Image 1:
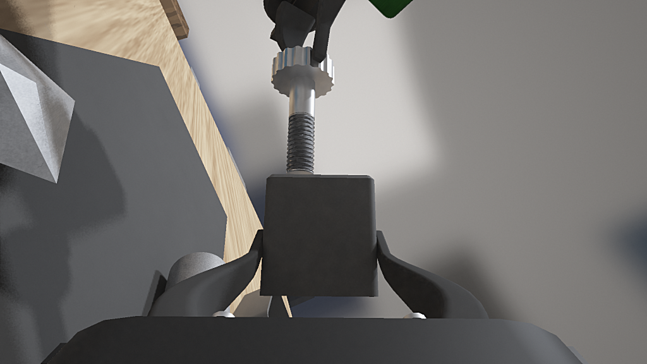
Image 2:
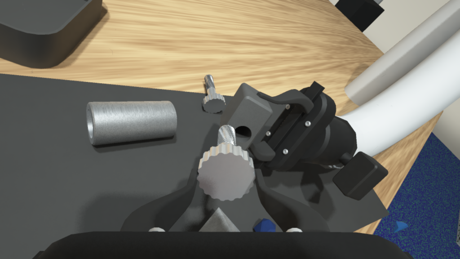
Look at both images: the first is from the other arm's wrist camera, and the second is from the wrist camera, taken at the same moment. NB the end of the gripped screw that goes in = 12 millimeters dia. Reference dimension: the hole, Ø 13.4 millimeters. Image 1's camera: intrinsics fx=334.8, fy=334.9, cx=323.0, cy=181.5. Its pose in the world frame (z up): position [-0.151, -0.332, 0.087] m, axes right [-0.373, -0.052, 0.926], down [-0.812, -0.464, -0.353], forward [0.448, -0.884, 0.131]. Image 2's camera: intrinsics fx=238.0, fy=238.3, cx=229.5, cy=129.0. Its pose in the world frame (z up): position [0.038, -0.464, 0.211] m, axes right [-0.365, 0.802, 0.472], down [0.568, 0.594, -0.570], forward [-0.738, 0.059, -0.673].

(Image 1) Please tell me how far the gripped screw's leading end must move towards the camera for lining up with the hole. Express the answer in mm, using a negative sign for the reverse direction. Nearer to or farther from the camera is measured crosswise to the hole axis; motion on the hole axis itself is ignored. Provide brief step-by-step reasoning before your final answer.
Image 1: tip at (300, 174), hole at (303, 181)
Image 2: tip at (226, 132), hole at (242, 134)
Let g be the gap along the axis, d the offset away from image 1's camera, and s the offset to the right in image 1
s ≈ -1.3 mm
In image 1 it looks 2.7 mm out along the axis: 0.96 g - 0.28 d = 2.7
In image 2 it looks -10.6 mm across the axis (right is positive): -0.81 d + 0.59 s = -10.6
Solving: g = 6.4 mm, d = 12.1 mm
So: 12.1
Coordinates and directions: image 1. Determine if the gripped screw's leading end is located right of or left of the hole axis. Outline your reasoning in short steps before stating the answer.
Tip at (300, 174), hole at (303, 181)
Gap along the axis ≈ 6.4 mm
Pushed straight in, it lands at (299, 189)
Its miss has a component of 3.3 px left
Scale that way ≈ 2.51 px/mm
Offset = 3.3 / 2.51 = 1.3 mm
So: left
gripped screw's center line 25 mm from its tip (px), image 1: (301, 120)
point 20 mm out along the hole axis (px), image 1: (304, 133)
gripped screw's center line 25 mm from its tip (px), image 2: (226, 150)
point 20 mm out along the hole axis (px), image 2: (244, 147)
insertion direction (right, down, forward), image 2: [-0.01, -0.41, 0.91]
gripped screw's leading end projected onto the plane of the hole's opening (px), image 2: (226, 128)
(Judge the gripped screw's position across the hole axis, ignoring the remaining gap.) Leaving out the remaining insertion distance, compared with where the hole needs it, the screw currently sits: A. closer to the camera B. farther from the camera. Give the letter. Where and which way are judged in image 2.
A
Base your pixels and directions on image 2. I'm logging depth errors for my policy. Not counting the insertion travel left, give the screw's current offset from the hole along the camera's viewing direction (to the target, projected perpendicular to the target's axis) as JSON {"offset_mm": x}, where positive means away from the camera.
{"offset_mm": -5.3}
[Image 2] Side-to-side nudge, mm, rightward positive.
11.0 mm
